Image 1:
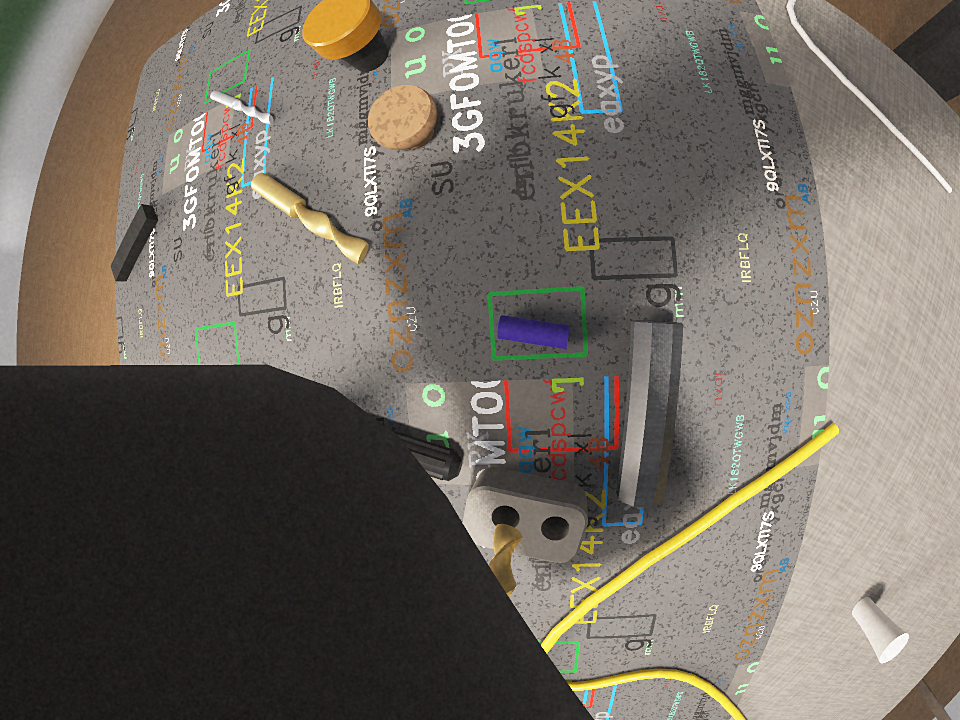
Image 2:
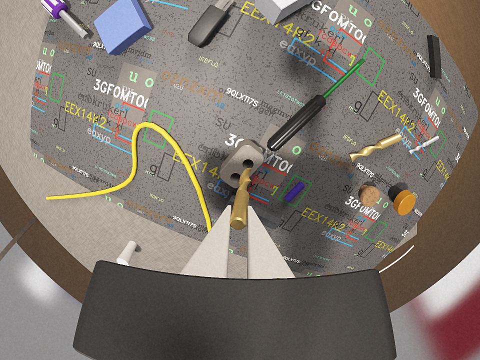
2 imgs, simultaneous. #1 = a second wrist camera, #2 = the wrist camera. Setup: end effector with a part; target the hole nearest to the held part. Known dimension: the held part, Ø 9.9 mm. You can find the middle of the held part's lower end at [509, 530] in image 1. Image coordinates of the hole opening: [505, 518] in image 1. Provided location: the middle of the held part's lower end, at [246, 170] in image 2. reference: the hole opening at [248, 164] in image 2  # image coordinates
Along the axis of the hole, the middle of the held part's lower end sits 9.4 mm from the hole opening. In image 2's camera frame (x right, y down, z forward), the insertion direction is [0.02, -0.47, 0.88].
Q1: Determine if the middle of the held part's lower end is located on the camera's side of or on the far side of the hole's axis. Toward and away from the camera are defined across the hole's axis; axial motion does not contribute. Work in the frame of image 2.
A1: Far side
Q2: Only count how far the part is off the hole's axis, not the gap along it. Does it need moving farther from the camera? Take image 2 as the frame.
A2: No.
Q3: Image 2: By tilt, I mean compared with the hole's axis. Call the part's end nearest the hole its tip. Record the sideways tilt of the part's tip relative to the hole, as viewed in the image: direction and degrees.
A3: Right, 5°
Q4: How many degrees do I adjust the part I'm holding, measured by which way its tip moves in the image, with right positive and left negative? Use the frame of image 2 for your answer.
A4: -5°
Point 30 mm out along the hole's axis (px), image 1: [490, 563]
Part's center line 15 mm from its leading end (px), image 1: [504, 557]
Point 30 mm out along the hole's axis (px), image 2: [248, 178]
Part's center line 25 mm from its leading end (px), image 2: [244, 183]
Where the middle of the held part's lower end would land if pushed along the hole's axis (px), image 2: [246, 166]
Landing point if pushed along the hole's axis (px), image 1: [512, 518]
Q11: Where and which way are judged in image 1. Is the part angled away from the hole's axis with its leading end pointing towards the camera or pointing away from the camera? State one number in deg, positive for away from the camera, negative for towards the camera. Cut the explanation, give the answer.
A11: -4
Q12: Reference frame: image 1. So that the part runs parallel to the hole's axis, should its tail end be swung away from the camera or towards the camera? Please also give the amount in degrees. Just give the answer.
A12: 4 degrees towards
